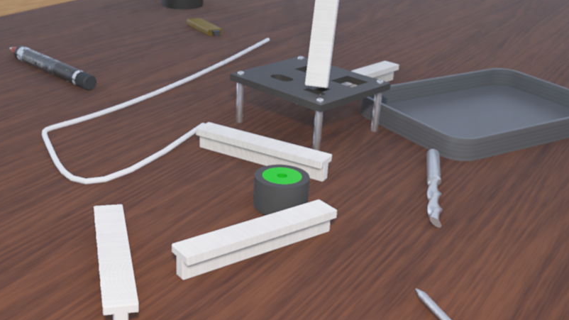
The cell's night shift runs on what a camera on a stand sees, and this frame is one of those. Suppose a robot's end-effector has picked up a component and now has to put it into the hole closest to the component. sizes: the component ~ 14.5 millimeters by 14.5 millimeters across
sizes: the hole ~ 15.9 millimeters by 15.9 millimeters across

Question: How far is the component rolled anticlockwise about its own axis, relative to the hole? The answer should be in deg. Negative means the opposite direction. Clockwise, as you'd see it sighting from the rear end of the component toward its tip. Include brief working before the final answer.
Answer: Across its tip, its midline runs from [308, 85] to [328, 87]
Matched to the hole, that would run from [310, 85] to [326, 87]
So it's rolled about 25° anticlockwise
Final answer: 25

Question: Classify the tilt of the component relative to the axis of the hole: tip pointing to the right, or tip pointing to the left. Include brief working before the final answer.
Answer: Tip at [318, 86]
50 mm back along its center line: [327, 12]
If it were straight, that would be at [324, 13]
The difference has a component of 3.5 px to the right
At about 1.53 px/mm, that's 3.5 / 1.53 = 2.3 mm
Its rear end leans asin(2.3 / 50) = 3° that way, so its tip points to the left
Final answer: left

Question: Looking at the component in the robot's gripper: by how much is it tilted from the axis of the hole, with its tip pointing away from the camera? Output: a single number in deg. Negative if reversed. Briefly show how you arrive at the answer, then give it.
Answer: If it were straight, the component would be seen about 72° from end-on
It's seen about 90° from end-on
Its rear end leans 90 - 72 = 18° further from the camera, so its tip points nearer to the camera
Final answer: -18

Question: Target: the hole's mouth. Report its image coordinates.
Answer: [319, 90]

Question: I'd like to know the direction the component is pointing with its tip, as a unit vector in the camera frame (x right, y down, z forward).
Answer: [-0.11, 0.99, 0.11]

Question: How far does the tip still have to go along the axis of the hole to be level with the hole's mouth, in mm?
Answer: 2.3 mm

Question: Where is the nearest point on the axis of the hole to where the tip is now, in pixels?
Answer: [319, 86]
